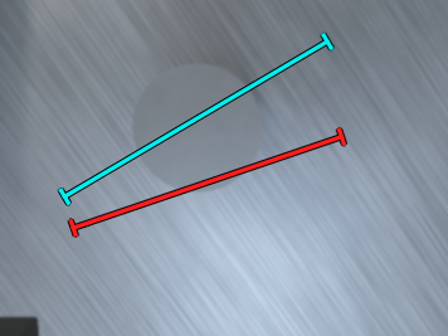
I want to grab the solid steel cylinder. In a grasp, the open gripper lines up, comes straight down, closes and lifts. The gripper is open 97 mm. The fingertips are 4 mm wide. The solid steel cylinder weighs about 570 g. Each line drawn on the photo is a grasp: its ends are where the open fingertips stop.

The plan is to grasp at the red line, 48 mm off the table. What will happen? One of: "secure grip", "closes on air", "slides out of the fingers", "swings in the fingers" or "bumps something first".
slides out of the fingers
